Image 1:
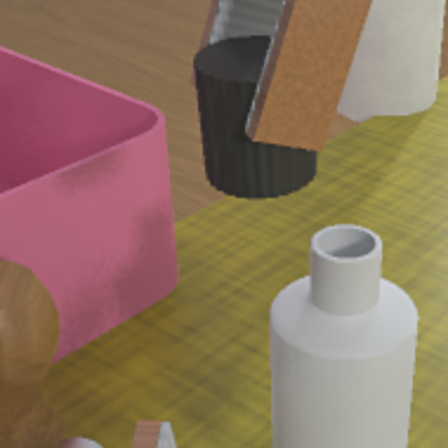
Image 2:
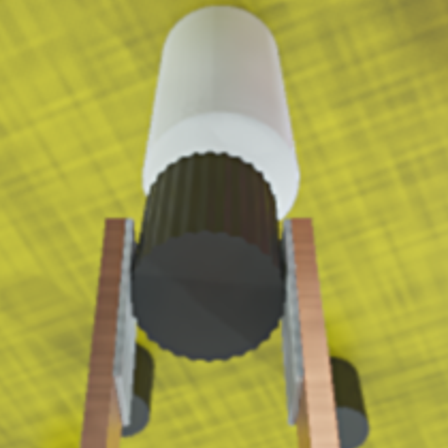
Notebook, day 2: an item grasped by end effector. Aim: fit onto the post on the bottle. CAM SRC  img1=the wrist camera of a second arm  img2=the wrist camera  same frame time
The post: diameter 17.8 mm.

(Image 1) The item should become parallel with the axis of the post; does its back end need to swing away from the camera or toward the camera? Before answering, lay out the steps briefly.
Leading end at [261, 170]
20 mm back along its center line: [255, 85]
If it were straight, that would be at [259, 84]
The difference has a component of 1.3 px toward the camera
At about 1.87 px/mm, that's 1.3 / 1.87 = 0.7 mm
Its back end leans asin(0.7 / 20) = 2° that way, so its leading end points away from the camera
Answer: away
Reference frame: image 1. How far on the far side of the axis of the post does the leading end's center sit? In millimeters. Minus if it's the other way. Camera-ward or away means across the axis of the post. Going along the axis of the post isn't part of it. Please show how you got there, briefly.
Image 1: leading end at [261, 170], post at [346, 242]
Image 2: leading end at [211, 209], post at [221, 231]
Let g be the gap along the axis, d the offset away from image 1's camera, and s the offset to the right in image 1
s ≈ -19.6 mm
In image 1 it looks 15.0 mm out along the axis: 0.85 g + 0.53 d + 0.03 s = 15.0
In image 2 it looks -1.8 mm across the axis (right is positive): 0.88 d - 0.47 s = -1.8
Solving: g = 26.1 mm, d = -12.5 mm
Answer: -12.5
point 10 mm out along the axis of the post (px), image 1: [347, 207]
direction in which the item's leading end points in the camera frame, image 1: [-0.01, 0.82, 0.57]
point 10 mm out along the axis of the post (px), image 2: [221, 259]
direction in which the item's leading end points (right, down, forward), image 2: [0.03, -0.37, 0.93]
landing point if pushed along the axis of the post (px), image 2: [212, 140]
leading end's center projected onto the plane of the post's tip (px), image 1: [264, 270]
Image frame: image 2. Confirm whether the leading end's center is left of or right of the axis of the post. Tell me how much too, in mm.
left, 2.0 mm
